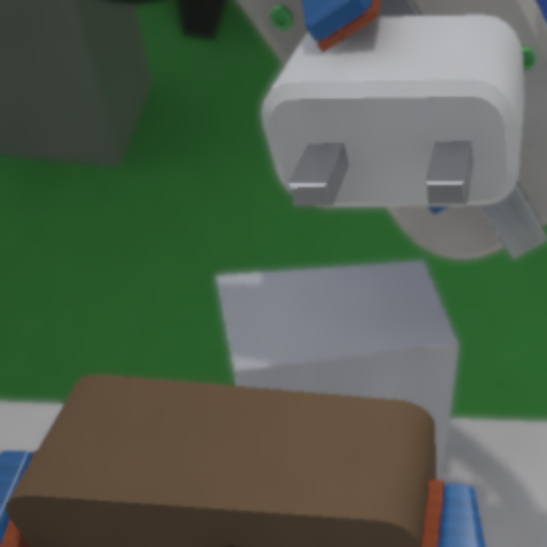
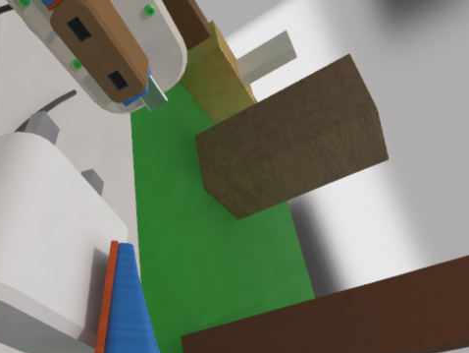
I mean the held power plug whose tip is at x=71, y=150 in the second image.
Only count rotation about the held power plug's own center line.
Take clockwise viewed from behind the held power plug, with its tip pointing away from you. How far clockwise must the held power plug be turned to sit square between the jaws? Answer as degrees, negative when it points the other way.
+26
